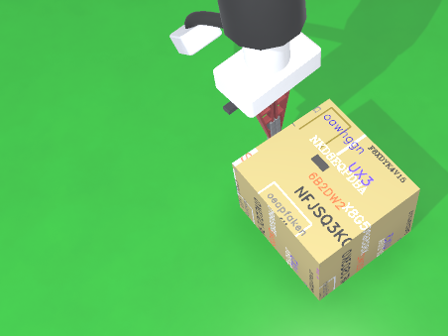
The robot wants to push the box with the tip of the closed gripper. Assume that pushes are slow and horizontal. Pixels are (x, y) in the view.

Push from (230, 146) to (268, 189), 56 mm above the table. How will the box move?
It slides, and turns counterclockwise by about 10° (seen from above).
